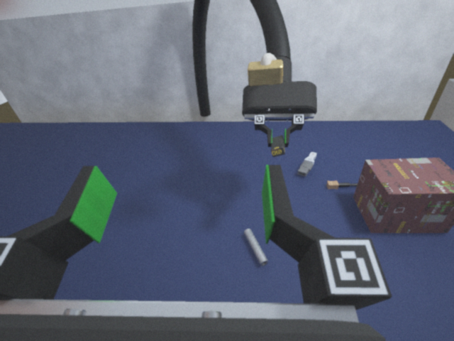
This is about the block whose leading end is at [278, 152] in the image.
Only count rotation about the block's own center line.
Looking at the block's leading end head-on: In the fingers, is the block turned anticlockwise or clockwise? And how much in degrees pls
Anticlockwise, 18°
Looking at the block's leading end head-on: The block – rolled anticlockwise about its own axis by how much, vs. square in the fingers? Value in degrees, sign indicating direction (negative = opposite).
18
